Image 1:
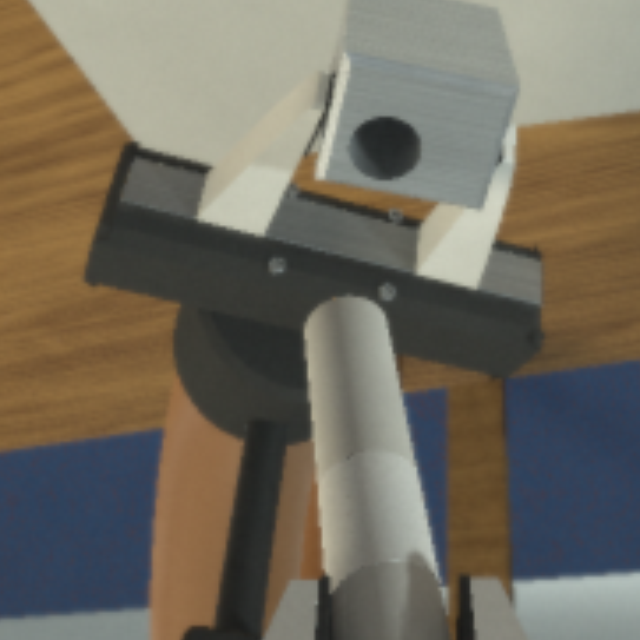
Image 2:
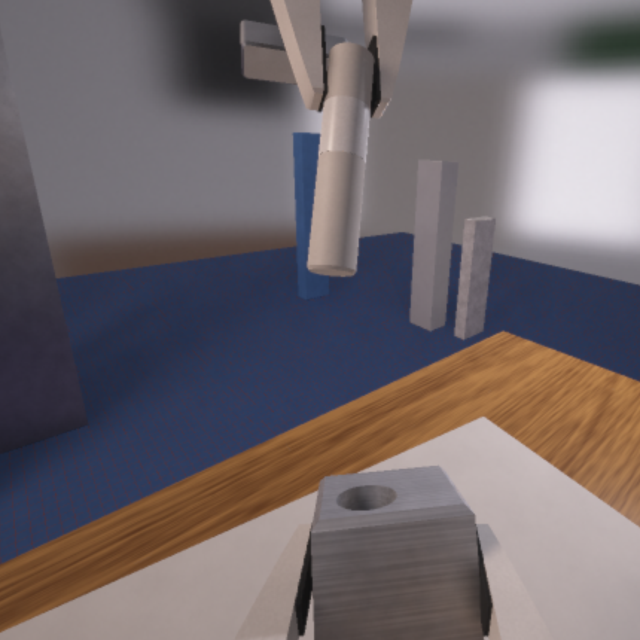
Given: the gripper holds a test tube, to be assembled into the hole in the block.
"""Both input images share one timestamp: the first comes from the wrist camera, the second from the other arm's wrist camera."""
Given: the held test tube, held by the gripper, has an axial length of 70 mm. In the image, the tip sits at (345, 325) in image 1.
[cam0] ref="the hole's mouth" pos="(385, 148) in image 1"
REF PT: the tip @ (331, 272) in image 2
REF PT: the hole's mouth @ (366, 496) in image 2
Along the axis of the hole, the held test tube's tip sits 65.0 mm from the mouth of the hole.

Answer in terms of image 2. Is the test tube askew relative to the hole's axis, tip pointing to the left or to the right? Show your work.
Tip at (331, 272)
50 mm back along its center line: (346, 116)
If it were straight, that would be at (325, 113)
The difference has a component of 21.1 px to the right
At about 3.22 px/mm, that's 21.1 / 3.22 = 6.6 mm
Its back end leans asin(6.6 / 50) = 8° that way, so its tip points to the left
Answer: left
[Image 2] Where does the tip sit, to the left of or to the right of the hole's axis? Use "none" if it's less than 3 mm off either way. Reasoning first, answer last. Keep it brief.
Tip at (331, 272), hole at (366, 496)
Gap along the axis ≈ 65.0 mm
Pushed straight in, it lands at (340, 499)
Its miss has a component of 25.9 px to the left
Scale that way ≈ 3.54 px/mm
Offset = 25.9 / 3.54 = 7.3 mm
Answer: left
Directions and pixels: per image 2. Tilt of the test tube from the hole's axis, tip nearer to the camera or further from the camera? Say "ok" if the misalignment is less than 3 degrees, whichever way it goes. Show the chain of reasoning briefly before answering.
Tip at (331, 272)
50 mm back along its center line: (346, 116)
If it were straight, that would be at (325, 113)
The difference has a component of 1.7 px further from the camera
At about 1.65 px/mm, that's 1.7 / 1.65 = 1.0 mm
Its back end leans asin(1.0 / 50) = 1° that way, so its tip points nearer to the camera
Answer: ok
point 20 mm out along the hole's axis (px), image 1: (385, 194)
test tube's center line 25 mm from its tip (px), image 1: (361, 435)
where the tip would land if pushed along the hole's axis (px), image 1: (355, 143)
